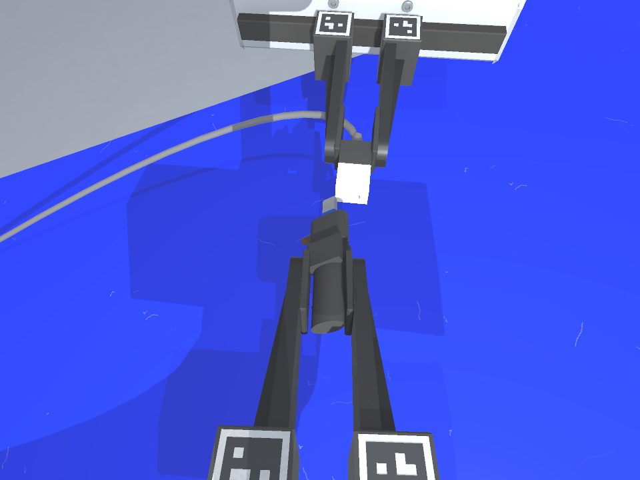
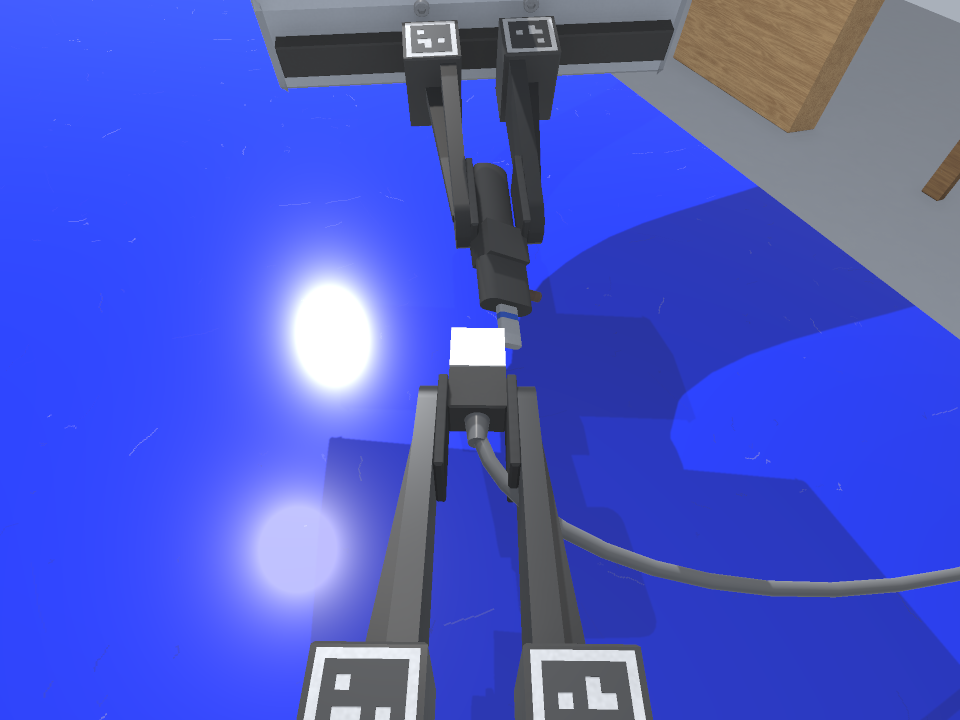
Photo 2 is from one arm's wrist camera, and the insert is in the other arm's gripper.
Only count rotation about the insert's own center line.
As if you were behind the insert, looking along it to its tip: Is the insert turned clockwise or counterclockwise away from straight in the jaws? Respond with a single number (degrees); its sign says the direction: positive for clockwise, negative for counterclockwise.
-31
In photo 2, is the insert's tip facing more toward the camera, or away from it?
toward
